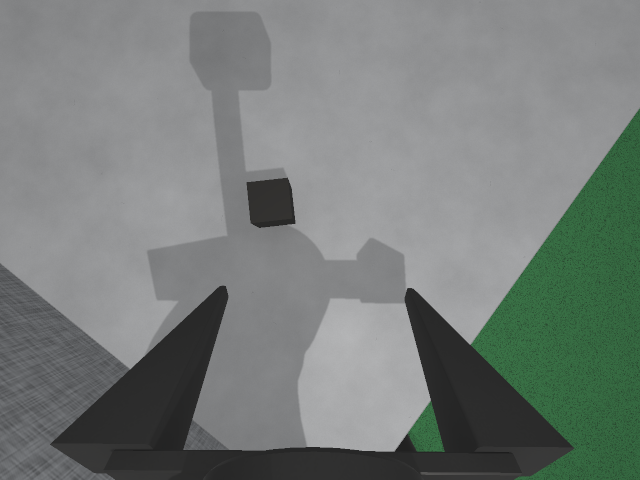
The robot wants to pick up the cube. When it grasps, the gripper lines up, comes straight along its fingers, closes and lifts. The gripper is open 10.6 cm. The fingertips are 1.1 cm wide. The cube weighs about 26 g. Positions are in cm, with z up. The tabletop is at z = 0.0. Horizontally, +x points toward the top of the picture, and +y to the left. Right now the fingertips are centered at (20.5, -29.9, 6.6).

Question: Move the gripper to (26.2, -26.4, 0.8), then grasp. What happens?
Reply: It's held firmly, and lifts cleanly.
